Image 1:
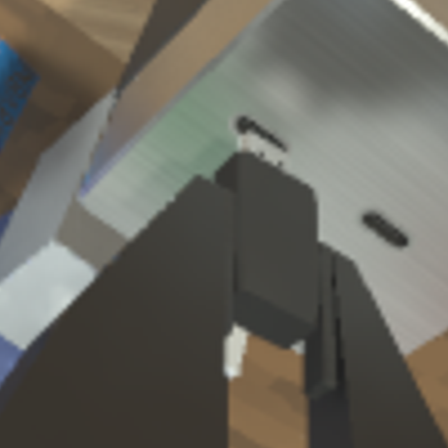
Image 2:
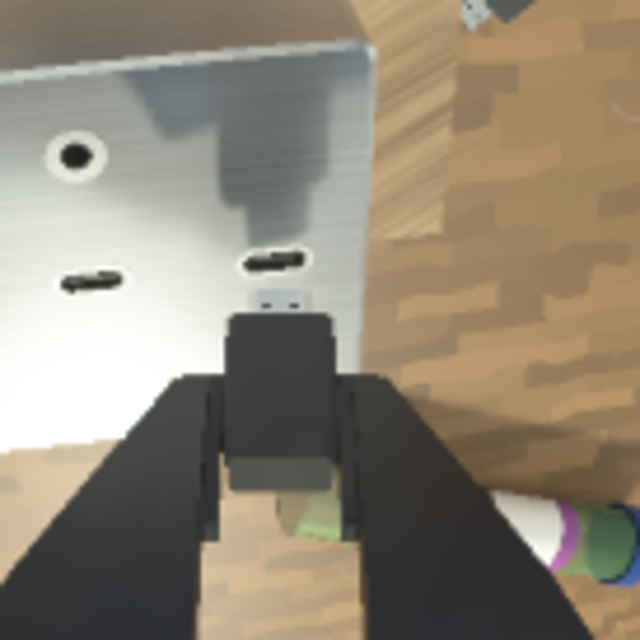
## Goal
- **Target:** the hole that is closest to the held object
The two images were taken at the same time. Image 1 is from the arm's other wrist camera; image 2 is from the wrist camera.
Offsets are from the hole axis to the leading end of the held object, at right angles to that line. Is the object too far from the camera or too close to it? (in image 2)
Too far from the camera, by 2.2 mm.
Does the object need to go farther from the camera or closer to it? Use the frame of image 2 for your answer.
Closer to the camera, by 2.2 mm.
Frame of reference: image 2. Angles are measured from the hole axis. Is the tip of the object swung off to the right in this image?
Yes.
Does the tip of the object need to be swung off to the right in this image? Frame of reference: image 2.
No.
